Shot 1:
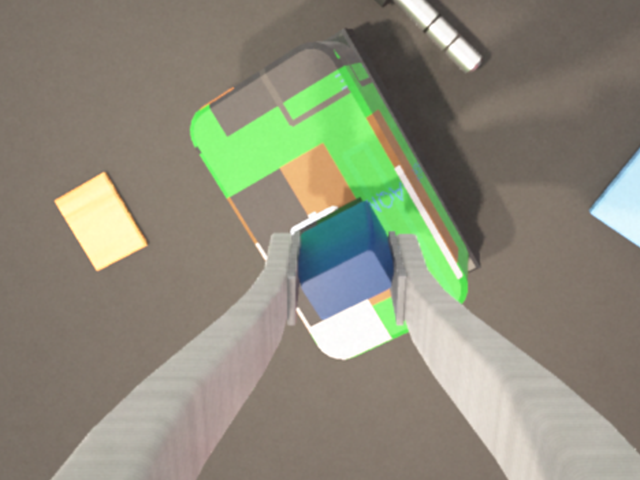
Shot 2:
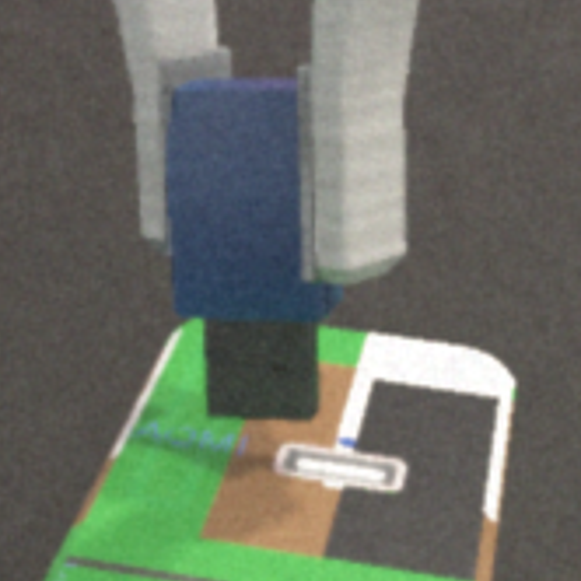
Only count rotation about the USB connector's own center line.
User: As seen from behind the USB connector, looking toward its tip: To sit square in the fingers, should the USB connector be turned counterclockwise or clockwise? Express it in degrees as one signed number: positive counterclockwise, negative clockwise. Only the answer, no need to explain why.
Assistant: -30
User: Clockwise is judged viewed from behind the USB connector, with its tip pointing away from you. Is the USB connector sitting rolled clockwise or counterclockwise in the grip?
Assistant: counterclockwise
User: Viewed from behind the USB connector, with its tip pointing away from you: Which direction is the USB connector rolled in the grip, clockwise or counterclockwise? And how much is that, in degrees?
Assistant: counterclockwise, 30 deg
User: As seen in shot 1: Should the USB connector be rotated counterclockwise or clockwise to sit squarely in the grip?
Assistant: clockwise
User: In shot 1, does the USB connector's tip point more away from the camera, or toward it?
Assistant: away
